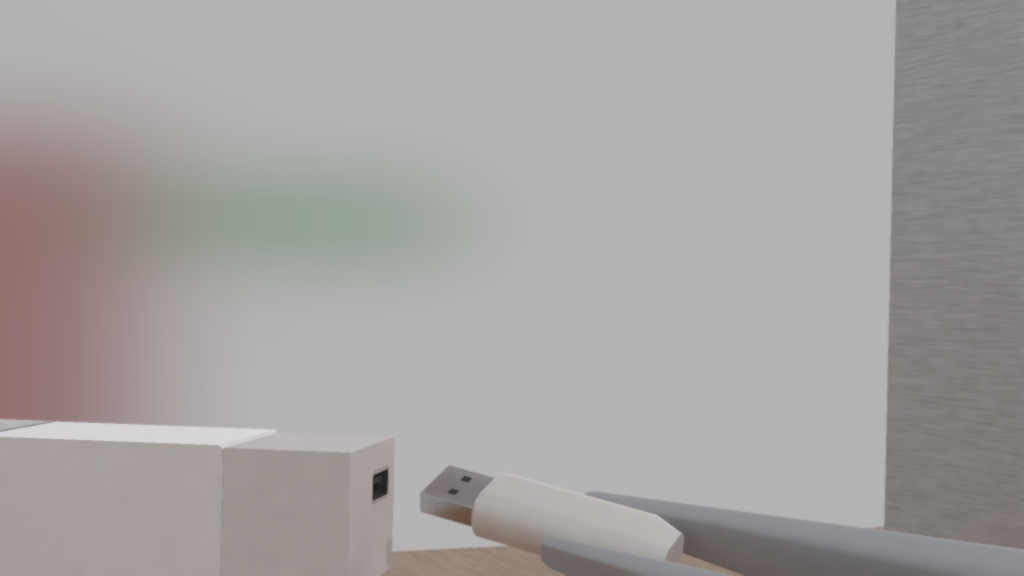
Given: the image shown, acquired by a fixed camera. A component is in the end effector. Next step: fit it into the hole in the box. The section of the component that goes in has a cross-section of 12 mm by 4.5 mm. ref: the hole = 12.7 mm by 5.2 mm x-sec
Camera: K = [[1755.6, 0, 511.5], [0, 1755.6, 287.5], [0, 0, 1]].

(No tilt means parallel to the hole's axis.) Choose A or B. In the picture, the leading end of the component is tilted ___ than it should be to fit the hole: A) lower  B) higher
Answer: B
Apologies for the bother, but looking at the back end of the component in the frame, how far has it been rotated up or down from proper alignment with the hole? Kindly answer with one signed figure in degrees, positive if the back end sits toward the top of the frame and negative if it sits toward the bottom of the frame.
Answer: -12°
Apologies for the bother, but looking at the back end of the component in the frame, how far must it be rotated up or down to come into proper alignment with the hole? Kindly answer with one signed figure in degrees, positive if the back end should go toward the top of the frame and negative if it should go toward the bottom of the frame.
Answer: +12°
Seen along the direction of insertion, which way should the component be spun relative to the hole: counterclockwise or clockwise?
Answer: It should be spun clockwise.
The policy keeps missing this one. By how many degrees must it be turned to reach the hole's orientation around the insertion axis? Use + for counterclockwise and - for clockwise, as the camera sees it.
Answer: -24°
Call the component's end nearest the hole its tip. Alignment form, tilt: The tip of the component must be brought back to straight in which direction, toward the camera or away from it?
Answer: The tip must be brought back 13° toward the camera.
